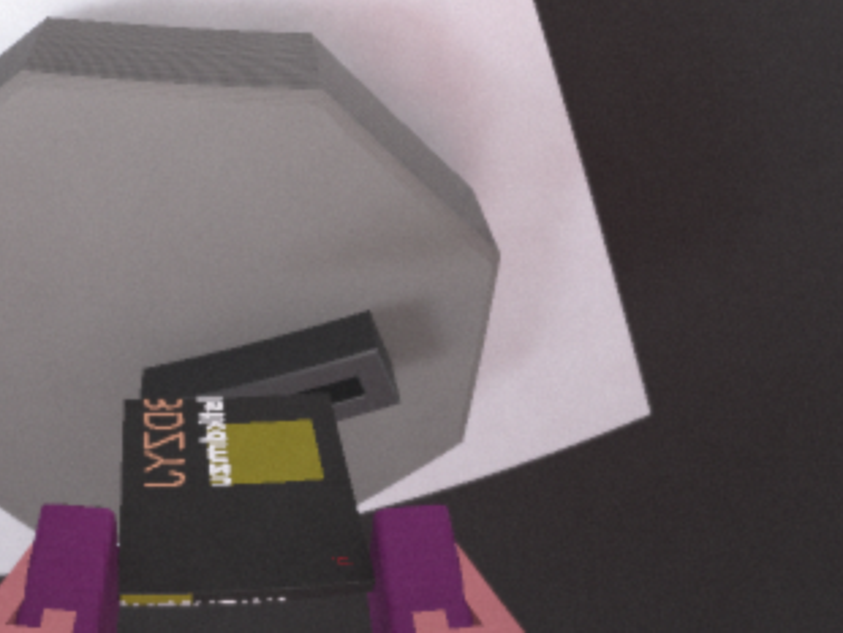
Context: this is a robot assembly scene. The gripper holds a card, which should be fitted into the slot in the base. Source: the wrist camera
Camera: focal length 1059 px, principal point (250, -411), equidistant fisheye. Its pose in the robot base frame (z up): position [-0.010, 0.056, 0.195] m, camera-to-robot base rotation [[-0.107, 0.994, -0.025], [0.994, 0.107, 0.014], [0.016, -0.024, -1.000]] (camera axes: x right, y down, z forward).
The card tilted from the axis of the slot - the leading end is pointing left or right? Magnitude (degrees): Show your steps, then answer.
Leading end at (226, 402)
30 mm back along its center line: (246, 582)
If it were straight, that would be at (226, 588)
The difference has a component of 20.0 px right
At about 10.59 px/mm, that's 20.0 / 10.59 = 1.9 mm
Its tail end leans asin(1.9 / 30) = 4° that way, so its leading end points left
Answer: 4° left

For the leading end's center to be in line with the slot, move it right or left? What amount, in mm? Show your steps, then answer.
Leading end at (226, 402), slot at (270, 411)
Gap along the axis ≈ 15.1 mm
Pushed straight in, it lands at (227, 329)
Its miss has a component of 41.0 px left
Scale that way ≈ 7.57 px/mm
Offset = 41.0 / 7.57 = 5.4 mm
Answer: 5.4 mm right

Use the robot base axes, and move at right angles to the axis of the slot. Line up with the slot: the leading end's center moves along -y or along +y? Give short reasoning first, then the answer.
Move right ≈ 5.4 mm, along [-0.12, 0.99, 0.00]
Move farther from the camera ≈ 15.8 mm, along [0.99, 0.12, 0.00]
y: 5.4 × 0.99 + 15.8 × 0.12 = 7.2 mm
Answer: +y

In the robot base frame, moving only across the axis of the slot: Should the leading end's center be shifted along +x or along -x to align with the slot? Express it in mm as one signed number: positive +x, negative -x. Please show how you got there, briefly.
Move right ≈ 5.4 mm, along [-0.12, 0.99, 0.00]
Move farther from the camera ≈ 15.8 mm, along [0.99, 0.12, 0.00]
x: 5.4 × -0.12 + 15.8 × 0.99 = 15.0 mm
Answer: 15.0

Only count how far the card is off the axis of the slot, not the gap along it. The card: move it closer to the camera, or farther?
Farther

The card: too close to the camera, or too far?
Too close

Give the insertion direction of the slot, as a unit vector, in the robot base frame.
[0.00, 0.00, -1.00]

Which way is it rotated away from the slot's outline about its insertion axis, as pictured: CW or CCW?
CW

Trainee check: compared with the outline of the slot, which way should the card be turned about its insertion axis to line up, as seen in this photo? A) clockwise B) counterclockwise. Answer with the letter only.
B

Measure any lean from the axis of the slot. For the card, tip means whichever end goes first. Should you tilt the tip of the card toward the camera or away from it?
toward

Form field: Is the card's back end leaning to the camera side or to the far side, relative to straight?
The back end leans 2° to the camera side.

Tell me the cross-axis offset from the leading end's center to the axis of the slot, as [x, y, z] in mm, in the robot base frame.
[15.0, 7.3, 0.0]

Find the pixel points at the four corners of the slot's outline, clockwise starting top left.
(175, 422), (357, 377), (365, 395), (185, 440)

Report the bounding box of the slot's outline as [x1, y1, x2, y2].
[175, 377, 365, 440]

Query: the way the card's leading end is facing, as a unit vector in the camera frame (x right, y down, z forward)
[-0.08, 0.05, 1.00]

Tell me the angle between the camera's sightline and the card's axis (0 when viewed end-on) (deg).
41

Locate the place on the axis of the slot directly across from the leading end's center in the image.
(274, 484)
